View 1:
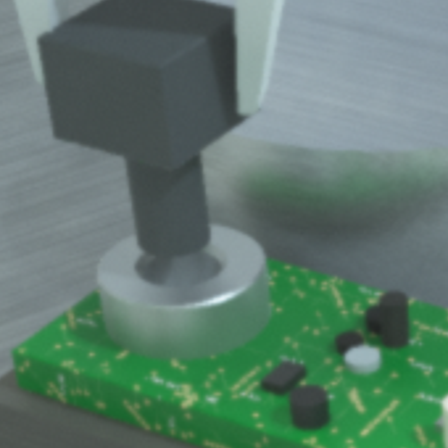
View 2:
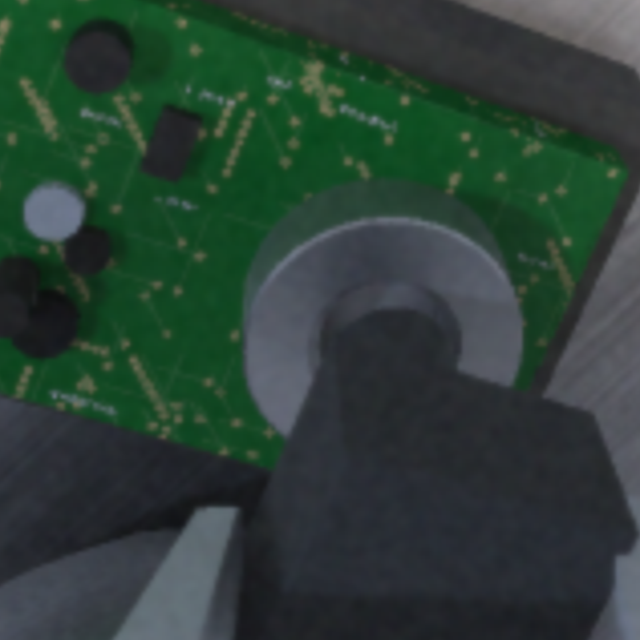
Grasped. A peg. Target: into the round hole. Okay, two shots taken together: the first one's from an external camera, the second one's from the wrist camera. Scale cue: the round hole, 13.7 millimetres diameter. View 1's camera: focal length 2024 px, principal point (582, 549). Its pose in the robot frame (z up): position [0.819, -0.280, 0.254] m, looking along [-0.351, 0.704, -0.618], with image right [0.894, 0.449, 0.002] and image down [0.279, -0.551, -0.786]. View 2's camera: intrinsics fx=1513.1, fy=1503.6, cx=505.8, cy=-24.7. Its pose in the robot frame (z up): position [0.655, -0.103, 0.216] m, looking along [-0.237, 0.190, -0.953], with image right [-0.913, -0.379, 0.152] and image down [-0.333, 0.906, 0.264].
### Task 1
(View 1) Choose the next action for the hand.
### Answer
Move the peg 0.7 mm right and 1.0 mm farther from the camera. Then slide it straight in.
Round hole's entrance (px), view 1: (181, 263)
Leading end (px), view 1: (174, 239)
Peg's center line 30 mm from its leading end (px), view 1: (152, 79)
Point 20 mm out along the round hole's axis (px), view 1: (167, 160)
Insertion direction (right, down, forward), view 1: [0.00, 0.79, 0.62]
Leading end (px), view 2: (392, 364)
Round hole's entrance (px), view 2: (384, 347)
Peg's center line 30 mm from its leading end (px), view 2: (421, 549)
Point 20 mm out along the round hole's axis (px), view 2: (401, 455)
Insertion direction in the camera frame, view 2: [-0.15, -0.26, 0.95]
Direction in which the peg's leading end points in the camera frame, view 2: [-0.15, -0.26, 0.95]
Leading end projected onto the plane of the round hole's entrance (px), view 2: (387, 337)
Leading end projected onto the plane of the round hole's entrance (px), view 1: (178, 266)

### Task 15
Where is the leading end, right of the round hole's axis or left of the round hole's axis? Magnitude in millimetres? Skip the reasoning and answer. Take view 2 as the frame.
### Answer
Right, 0.5 mm
